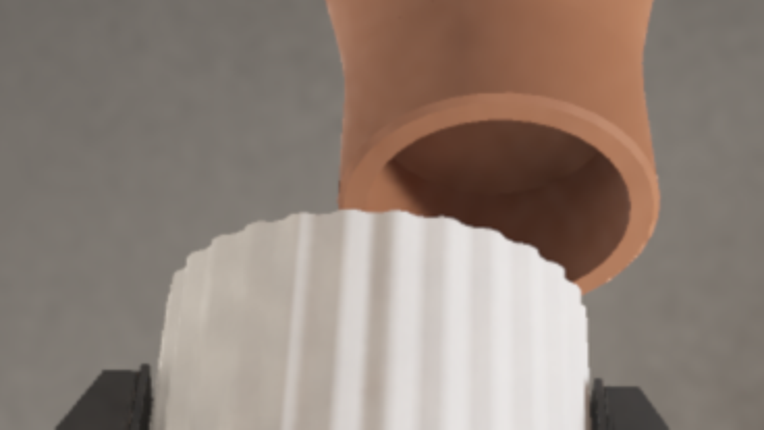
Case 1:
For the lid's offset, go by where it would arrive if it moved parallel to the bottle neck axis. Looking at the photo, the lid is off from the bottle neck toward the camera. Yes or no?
Yes
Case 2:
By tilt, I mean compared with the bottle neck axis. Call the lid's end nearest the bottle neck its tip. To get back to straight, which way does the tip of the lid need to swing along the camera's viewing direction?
Away from the camera
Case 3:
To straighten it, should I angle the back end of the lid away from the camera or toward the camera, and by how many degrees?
Toward the camera, 12 degrees
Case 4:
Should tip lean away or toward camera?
away
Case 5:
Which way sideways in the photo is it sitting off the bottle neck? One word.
left
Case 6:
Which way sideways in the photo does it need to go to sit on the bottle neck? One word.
right
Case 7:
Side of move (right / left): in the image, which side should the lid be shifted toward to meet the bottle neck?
Right
